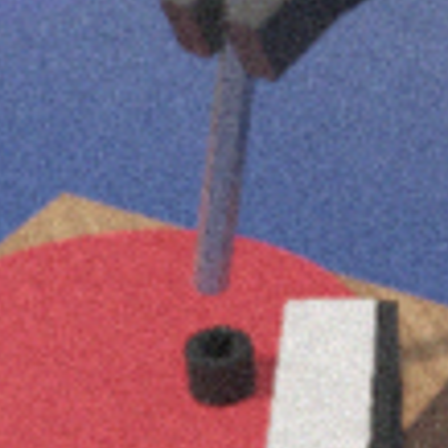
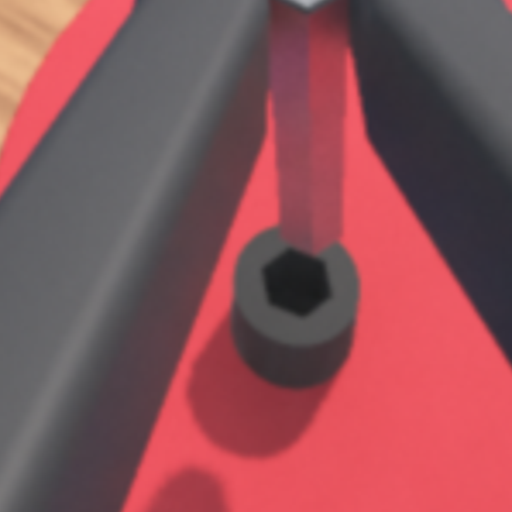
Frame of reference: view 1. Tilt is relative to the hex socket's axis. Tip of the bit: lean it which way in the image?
Right
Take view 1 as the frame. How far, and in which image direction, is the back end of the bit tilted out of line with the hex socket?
12° to the right
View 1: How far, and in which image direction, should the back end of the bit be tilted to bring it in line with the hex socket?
12° to the left
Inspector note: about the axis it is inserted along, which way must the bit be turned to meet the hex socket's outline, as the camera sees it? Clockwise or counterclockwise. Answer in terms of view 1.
counterclockwise
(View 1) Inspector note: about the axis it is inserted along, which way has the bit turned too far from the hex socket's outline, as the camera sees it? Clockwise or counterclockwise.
clockwise
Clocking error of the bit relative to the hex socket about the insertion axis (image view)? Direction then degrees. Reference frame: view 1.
CW 7 deg
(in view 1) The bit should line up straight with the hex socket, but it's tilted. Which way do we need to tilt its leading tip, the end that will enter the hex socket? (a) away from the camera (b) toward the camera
a
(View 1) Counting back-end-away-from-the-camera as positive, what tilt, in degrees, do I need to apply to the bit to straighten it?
-6 degrees
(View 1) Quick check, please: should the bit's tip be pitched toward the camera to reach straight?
No
